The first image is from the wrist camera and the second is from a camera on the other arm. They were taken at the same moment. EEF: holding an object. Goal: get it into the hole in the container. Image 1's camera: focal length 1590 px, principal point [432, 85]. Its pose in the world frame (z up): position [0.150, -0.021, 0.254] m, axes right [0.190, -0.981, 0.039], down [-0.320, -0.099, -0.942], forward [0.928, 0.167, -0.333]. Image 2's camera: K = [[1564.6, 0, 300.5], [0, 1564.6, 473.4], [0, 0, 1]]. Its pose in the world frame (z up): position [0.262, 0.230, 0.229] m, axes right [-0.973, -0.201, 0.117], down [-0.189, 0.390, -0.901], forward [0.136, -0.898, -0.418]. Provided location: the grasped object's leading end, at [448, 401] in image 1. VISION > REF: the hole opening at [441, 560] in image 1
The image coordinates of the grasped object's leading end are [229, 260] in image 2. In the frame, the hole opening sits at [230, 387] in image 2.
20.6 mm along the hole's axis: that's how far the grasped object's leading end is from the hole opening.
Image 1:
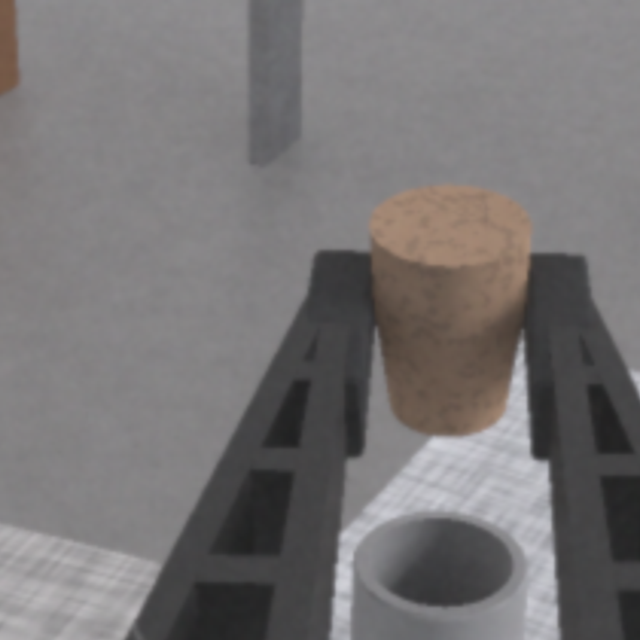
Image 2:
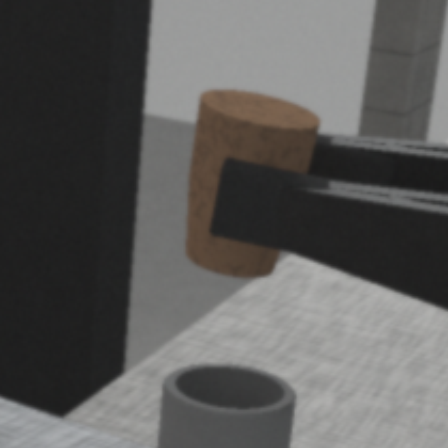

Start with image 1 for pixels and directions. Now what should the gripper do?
Swing the object's back end 5.5° farther from the camera, pivoting on its lower end. Shift the object 2 mm closer to the camera. Then push it straight in.
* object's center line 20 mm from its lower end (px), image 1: [450, 253]
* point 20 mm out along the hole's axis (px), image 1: [447, 415]
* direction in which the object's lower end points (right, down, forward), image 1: [-0.01, 0.91, 0.42]
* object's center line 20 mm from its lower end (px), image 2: [255, 134]
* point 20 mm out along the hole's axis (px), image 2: [242, 266]
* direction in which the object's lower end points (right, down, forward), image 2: [-0.21, 0.87, 0.44]
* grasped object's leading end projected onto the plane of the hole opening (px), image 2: [217, 385]
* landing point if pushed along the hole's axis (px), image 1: [441, 550]
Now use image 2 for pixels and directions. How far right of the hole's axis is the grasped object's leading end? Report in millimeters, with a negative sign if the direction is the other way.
-2
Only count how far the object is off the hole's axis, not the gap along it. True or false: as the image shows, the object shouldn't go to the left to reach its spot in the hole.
True
